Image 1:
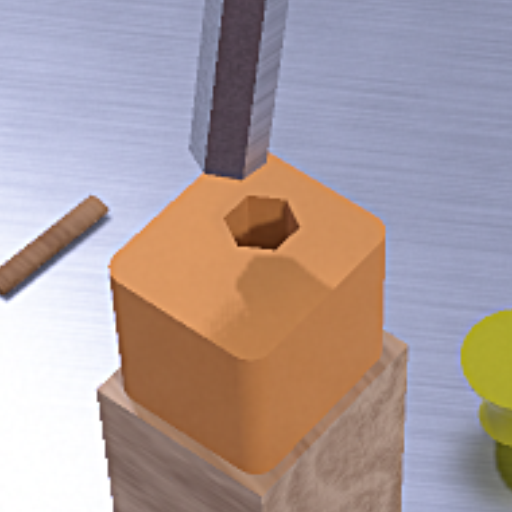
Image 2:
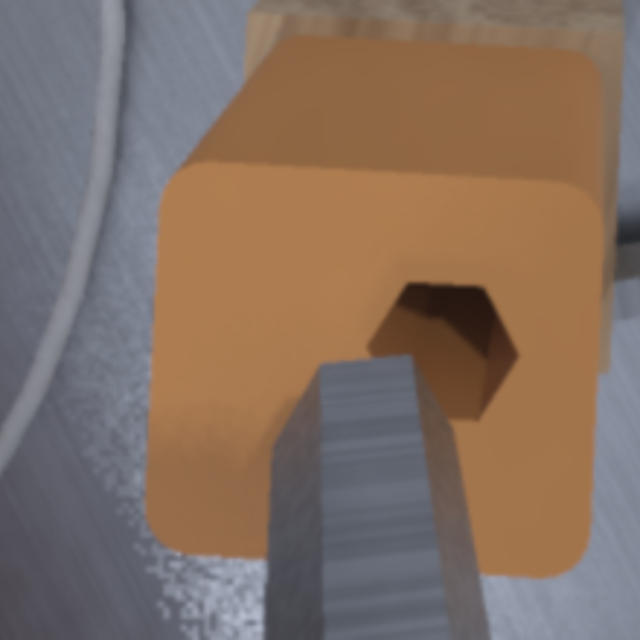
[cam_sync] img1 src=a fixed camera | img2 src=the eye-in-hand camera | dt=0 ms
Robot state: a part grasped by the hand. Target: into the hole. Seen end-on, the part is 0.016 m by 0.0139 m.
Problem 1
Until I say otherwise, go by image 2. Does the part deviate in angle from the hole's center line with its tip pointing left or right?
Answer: Left
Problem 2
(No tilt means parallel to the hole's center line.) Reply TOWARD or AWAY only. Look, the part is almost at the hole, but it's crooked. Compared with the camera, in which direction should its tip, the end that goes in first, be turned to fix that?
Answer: TOWARD
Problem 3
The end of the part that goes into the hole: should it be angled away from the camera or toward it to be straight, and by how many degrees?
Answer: Toward the camera, 3°
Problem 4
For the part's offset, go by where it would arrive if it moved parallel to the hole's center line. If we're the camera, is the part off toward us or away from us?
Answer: toward us
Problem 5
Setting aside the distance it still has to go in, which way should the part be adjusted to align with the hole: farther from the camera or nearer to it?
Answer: Farther
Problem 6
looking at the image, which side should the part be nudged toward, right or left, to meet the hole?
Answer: right
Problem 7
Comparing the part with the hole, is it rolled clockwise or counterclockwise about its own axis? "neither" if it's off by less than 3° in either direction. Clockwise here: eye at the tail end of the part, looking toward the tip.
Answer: neither
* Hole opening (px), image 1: (261, 222)
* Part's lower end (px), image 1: (227, 160)
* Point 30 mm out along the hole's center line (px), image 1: (258, 127)
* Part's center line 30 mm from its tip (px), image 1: (241, 40)
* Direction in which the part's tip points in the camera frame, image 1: [-0.18, 0.69, 0.70]
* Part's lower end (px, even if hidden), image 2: (363, 430)
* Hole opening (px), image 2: (442, 351)
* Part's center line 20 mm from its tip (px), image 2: (374, 596)
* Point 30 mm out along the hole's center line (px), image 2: (397, 559)
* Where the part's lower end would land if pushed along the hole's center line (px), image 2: (400, 305)
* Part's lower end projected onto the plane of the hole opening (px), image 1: (230, 225)
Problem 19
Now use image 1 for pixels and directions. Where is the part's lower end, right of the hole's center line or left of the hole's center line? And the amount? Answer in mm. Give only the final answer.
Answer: Left, 6.6 mm
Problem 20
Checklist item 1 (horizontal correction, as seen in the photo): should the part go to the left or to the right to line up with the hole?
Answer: Right
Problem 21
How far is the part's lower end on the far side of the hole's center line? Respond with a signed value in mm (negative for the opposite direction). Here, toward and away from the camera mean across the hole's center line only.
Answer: -0.6
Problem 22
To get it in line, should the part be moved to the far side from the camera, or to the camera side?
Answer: To the far side from the camera, 0.6 mm.
